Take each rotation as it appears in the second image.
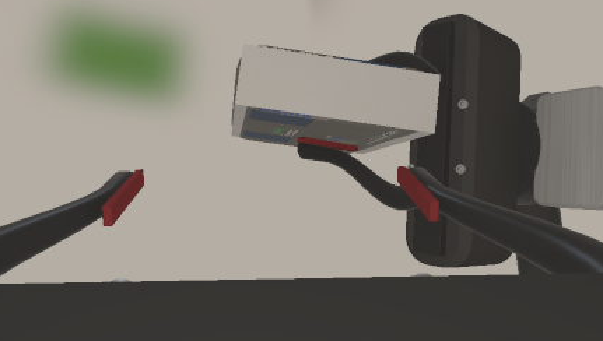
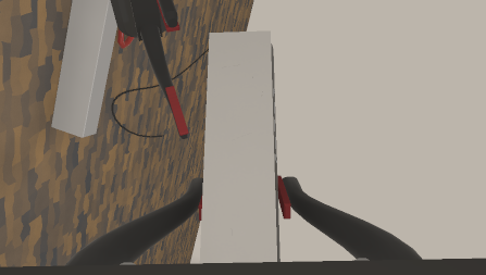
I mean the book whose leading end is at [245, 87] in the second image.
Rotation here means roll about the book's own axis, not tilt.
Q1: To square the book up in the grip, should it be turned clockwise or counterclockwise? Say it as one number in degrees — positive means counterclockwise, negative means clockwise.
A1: -3

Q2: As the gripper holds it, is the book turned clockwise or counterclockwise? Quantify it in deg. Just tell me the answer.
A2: counterclockwise, 3°
